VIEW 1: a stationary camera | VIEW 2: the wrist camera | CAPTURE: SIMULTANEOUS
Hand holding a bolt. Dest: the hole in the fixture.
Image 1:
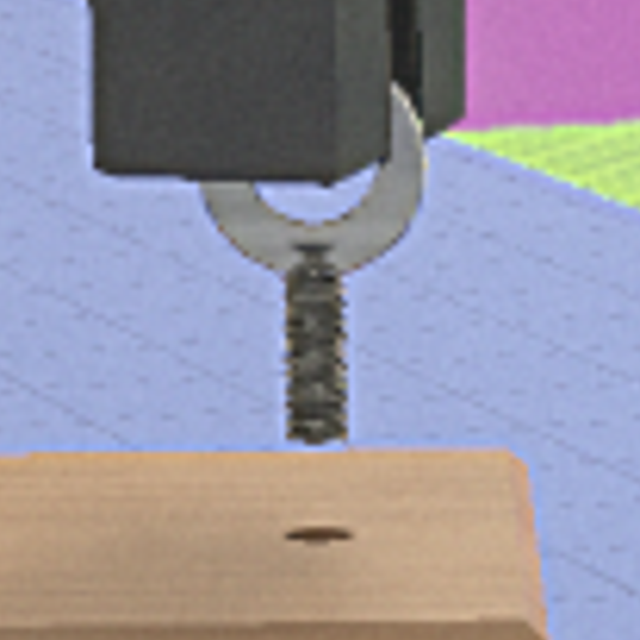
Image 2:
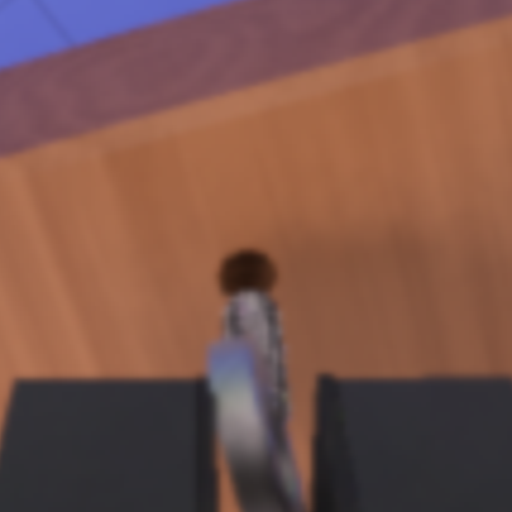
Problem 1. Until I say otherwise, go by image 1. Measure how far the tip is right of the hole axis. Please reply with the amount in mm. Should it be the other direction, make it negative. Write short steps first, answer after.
Tip at (316, 438), hole at (318, 533)
Gap along the axis ≈ 7.4 mm
Pushed straight in, it lands at (318, 533)
Its miss has a component of 0.1 px left
Scale that way ≈ 13.23 px/mm
Offset = 0.1 / 13.23 = 0.0 mm
Final answer: 0.0

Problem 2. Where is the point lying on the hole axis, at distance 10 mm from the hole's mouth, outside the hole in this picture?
(316, 405)

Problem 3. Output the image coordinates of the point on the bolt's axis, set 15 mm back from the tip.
(313, 244)

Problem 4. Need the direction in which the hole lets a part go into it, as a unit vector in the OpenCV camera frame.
[-0.03, 0.98, 0.22]

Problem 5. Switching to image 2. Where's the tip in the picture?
(251, 316)

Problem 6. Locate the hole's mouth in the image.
(248, 277)

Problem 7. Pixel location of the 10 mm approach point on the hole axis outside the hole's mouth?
(252, 330)

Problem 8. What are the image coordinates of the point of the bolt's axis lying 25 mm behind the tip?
(264, 485)

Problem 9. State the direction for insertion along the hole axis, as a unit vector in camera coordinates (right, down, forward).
[0.00, -0.41, 0.91]

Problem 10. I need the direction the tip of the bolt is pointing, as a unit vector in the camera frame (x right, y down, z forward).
[0.00, -0.40, 0.92]

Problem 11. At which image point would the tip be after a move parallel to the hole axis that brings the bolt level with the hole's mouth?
(248, 277)
